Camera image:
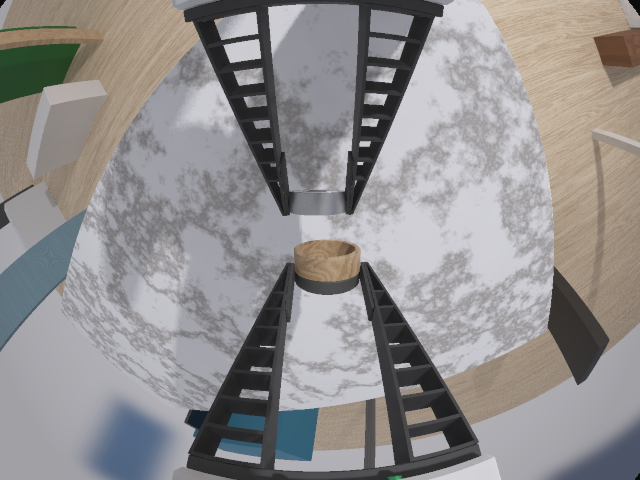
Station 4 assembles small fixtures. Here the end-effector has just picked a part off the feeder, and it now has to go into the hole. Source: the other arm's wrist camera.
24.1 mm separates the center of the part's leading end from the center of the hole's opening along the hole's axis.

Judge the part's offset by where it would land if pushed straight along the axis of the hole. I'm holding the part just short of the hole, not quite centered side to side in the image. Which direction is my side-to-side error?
Leftward.
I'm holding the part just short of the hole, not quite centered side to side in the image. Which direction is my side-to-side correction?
Rightward.
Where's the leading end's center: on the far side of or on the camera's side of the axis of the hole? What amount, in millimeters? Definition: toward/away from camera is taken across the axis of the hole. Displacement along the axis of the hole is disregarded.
Can't tell exactly from this view: somewhere between 1 mm to the far side and 11 mm to the far side. I'd look again from closer, or from another side.
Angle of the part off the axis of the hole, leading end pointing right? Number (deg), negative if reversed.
0
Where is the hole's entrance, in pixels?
[327, 247]
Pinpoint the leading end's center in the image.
[317, 211]
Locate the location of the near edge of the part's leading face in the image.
[316, 215]
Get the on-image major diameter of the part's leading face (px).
56 px
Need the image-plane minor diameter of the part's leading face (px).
8 px
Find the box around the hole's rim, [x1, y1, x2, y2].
[299, 240, 355, 256]
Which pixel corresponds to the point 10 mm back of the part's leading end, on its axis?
[317, 196]
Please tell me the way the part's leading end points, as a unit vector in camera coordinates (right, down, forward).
[0.00, 0.96, 0.28]
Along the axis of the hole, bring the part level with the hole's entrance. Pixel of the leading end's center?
[317, 246]
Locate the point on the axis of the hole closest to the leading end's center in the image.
[327, 211]
